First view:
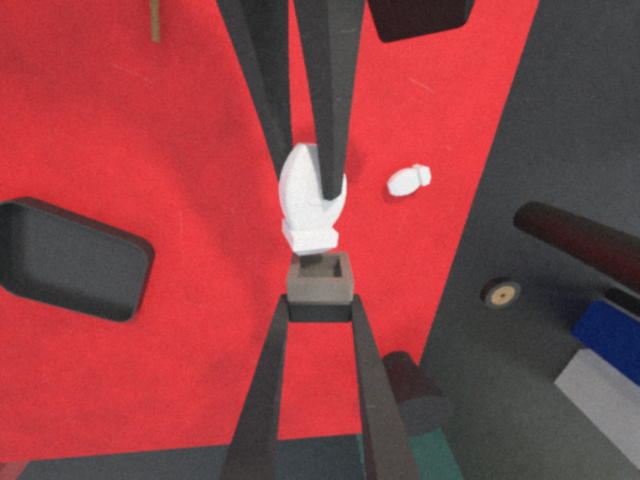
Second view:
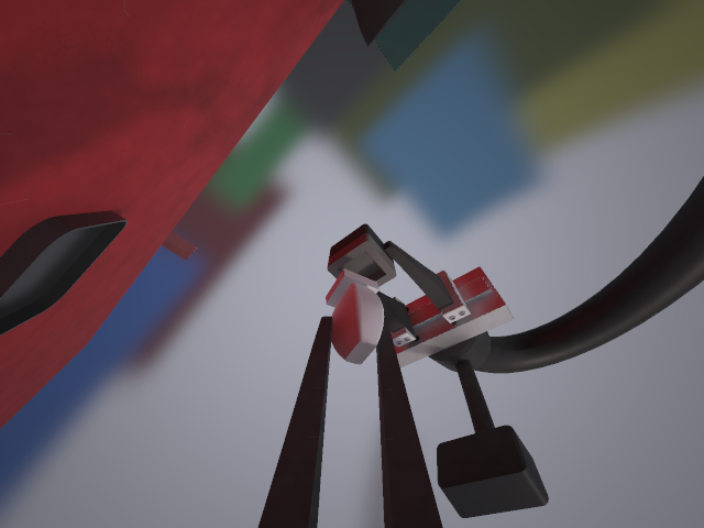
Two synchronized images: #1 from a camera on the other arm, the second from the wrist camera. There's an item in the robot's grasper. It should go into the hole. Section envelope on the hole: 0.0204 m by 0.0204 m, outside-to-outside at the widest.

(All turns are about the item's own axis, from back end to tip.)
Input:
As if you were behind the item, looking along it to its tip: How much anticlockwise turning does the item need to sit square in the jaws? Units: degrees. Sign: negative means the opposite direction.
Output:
29.2
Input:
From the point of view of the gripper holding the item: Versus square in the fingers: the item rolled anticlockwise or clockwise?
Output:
clockwise
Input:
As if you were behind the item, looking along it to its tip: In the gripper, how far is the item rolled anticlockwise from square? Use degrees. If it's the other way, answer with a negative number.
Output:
-29.2
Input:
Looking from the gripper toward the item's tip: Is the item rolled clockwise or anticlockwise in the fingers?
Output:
clockwise
